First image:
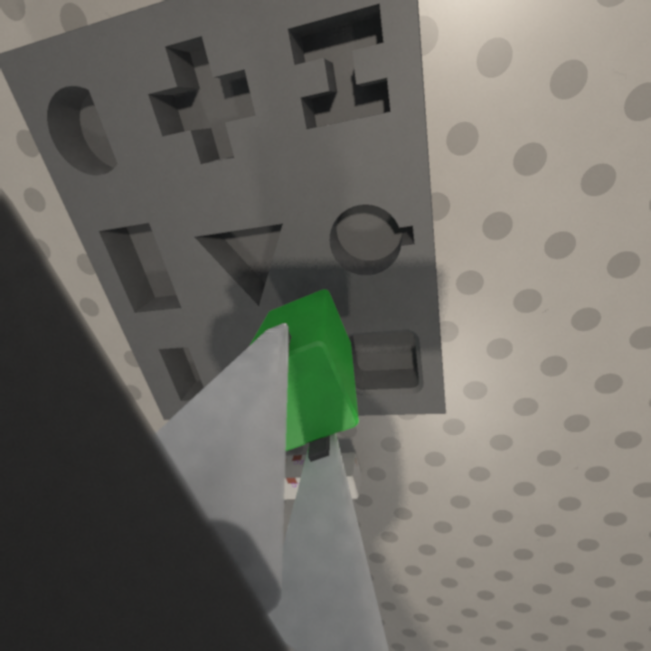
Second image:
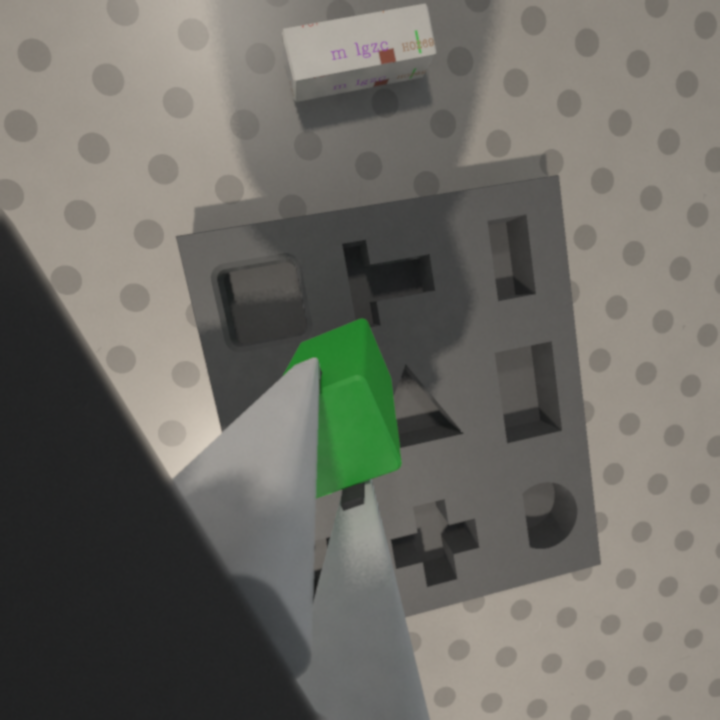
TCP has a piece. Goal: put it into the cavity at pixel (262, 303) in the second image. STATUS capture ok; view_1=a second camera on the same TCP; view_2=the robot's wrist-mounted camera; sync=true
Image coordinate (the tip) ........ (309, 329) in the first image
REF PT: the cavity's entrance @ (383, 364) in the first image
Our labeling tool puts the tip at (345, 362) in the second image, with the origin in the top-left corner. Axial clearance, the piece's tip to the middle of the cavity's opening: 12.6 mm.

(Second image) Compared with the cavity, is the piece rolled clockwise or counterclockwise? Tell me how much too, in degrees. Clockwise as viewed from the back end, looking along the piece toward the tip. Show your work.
Across its tip, its midline runs from (315, 374) to (377, 350)
Matched to the cavity, that would run from (312, 367) to (379, 357)
So it's rolled about 13° counterclockwise
Final answer: Counterclockwise, 13°

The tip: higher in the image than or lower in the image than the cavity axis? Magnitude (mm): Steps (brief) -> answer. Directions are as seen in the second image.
Tip at (345, 362), cavity at (262, 303)
Gap along the axis ≈ 12.6 mm
Pushed straight in, it lands at (342, 358)
Its miss has a component of 56.3 px down in the image
Scale that way ≈ 2.45 px/mm
Offset = 56.3 / 2.45 = 23.0 mm
Final answer: Lower, 23.0 mm

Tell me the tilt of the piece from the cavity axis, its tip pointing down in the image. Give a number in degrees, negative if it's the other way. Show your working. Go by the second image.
Tip at (345, 362)
50 mm back along its center line: (336, 418)
If it were straight, that would be at (365, 385)
The difference has a component of 32.4 px down in the image
At about 3.49 px/mm, that's 32.4 / 3.49 = 9.3 mm
Its back end leans asin(9.3 / 50) = 11° that way, so its tip points up in the image
Final answer: -11

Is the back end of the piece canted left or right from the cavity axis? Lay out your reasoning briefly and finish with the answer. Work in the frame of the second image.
Tip at (345, 362)
50 mm back along its center line: (336, 418)
If it were straight, that would be at (365, 385)
The difference has a component of 28.3 px left
At about 3.54 px/mm, that's 28.3 / 3.54 = 8.0 mm
Its back end leans asin(8.0 / 50) = 9° that way, so its tip points right
Final answer: Left

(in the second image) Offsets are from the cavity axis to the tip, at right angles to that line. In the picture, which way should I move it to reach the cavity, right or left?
left

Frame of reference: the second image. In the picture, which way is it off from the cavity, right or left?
right
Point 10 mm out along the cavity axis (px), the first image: (381, 376)
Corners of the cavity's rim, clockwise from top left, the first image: (344, 337), (414, 332), (420, 390), (355, 392)
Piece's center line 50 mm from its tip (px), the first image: (300, 379)
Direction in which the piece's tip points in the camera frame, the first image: [0.02, -0.31, 0.95]
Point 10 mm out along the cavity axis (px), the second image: (260, 303)
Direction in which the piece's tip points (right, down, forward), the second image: [0.02, -0.31, 0.95]
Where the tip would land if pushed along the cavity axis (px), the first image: (315, 315)

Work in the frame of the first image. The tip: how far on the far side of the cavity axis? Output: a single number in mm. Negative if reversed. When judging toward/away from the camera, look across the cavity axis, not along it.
-16.2

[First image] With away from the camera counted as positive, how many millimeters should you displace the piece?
16.2 mm

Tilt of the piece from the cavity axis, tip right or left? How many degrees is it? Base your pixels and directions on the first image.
Left, 7°
